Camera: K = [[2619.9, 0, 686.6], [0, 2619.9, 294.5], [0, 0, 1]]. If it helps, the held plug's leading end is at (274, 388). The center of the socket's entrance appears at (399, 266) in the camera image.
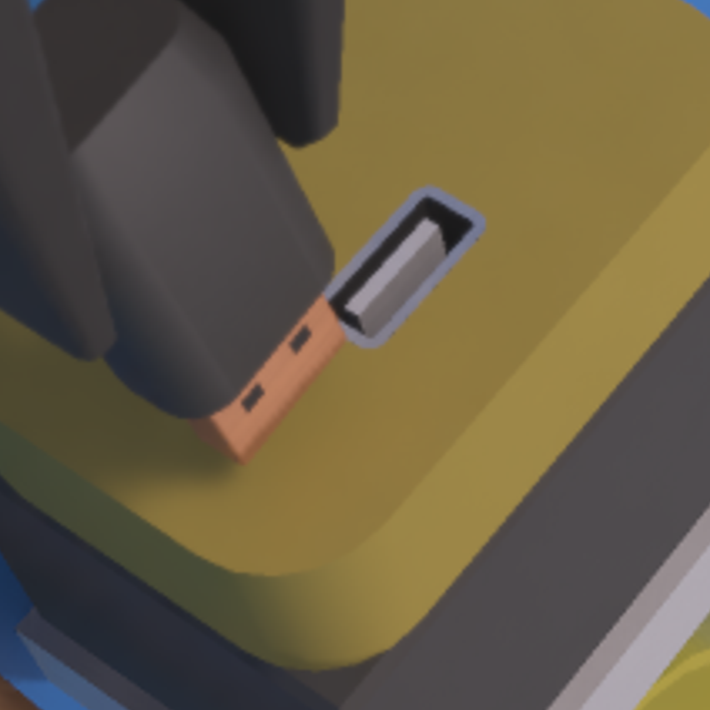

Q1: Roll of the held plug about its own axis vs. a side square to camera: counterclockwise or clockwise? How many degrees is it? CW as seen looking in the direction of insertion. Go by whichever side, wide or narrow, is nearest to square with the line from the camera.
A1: Counterclockwise, 22°
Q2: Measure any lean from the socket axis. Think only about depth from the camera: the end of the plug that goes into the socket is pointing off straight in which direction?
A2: Away from the camera
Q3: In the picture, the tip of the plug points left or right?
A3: right
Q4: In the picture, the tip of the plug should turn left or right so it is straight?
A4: left
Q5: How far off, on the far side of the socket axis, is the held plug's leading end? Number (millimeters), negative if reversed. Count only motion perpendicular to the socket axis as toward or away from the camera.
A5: -9.1
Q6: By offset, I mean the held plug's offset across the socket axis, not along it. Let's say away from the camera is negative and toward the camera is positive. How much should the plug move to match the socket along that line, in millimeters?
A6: -9.1 mm
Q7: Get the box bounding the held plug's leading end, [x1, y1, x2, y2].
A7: [198, 310, 349, 469]
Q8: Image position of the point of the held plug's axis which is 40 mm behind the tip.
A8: (88, 90)
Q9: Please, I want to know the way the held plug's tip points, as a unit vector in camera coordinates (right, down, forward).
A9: [0.13, 0.46, 0.88]
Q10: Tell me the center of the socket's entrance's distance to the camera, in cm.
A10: 19.7 cm
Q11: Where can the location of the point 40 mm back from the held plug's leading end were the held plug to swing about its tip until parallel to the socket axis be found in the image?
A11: (135, 40)
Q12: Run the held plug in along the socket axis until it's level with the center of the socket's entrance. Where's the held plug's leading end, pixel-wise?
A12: (284, 413)
